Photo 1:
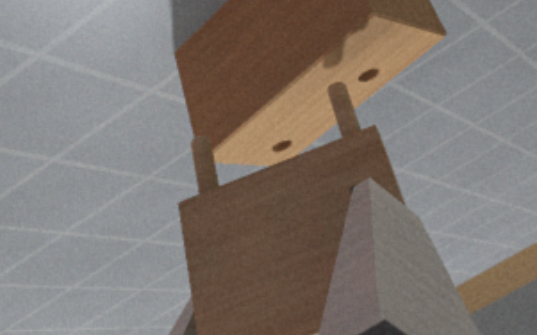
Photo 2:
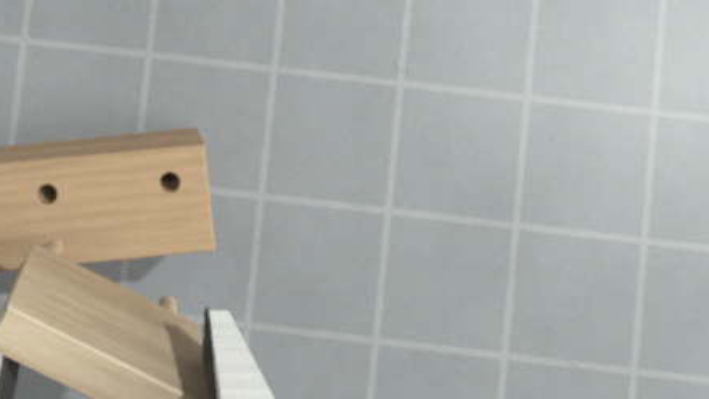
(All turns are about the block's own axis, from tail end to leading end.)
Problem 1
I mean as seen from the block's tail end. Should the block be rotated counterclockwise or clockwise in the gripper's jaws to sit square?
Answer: counterclockwise

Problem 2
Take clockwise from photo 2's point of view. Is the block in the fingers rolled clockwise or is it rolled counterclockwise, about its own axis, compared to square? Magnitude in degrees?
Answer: 27° clockwise

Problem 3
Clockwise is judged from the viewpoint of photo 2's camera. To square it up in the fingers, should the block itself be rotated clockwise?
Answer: no

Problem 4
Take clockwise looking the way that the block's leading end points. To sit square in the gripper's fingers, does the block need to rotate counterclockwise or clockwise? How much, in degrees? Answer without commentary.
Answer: 27° counterclockwise
